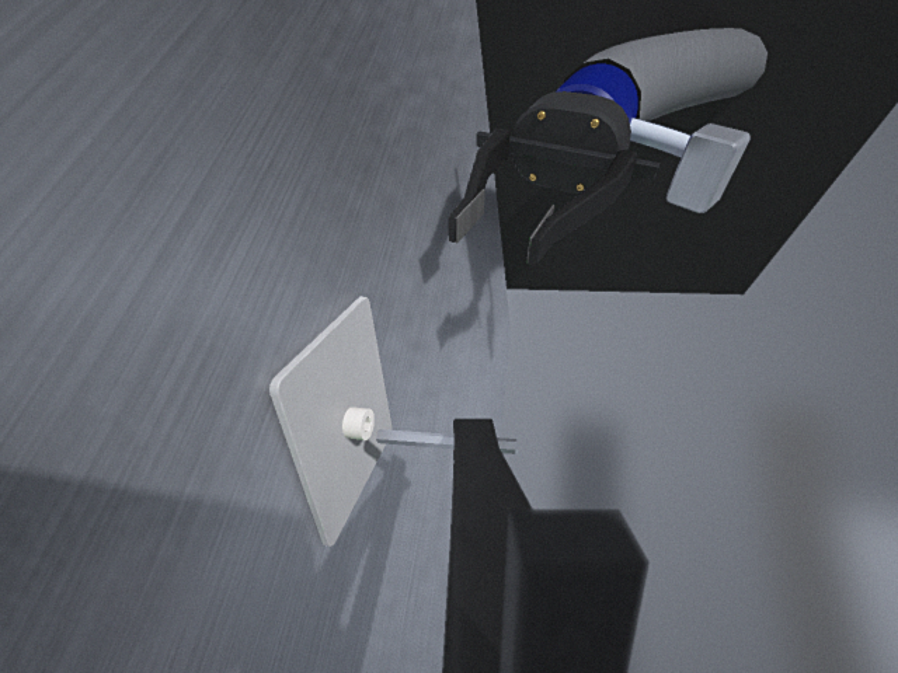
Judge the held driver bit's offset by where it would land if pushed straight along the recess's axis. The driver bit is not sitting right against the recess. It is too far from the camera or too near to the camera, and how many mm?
Too far from the camera, by 4.4 mm.
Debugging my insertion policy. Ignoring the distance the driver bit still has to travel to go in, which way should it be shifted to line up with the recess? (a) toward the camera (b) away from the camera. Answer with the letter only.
a
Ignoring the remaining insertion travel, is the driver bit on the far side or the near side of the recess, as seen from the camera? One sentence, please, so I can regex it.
It is on the far side.
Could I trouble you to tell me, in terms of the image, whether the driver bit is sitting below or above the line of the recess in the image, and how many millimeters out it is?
Below, 3.9 mm
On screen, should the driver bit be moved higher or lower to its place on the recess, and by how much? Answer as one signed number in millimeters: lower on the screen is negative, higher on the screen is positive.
+3.9 mm
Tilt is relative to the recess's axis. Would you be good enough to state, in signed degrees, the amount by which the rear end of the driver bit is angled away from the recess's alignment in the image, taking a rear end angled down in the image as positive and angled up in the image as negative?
-2°
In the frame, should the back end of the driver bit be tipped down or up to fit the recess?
down
